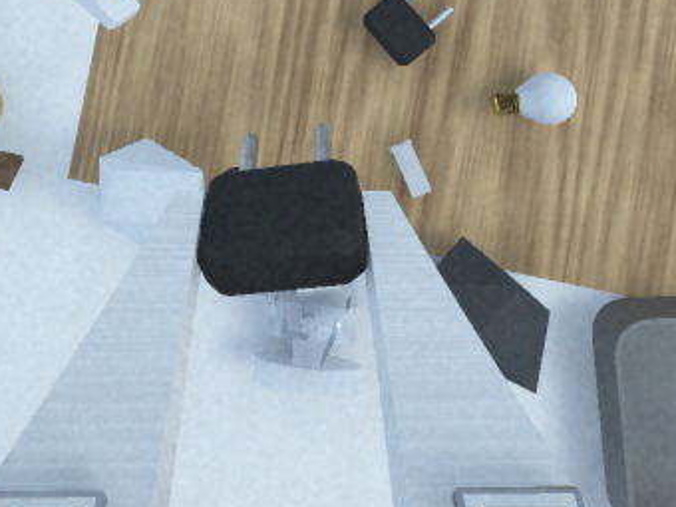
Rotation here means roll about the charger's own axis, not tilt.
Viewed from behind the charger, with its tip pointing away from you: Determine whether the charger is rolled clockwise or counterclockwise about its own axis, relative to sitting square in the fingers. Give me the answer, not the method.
Counterclockwise
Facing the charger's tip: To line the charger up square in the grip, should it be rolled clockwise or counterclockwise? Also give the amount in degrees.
11.6 degrees counterclockwise
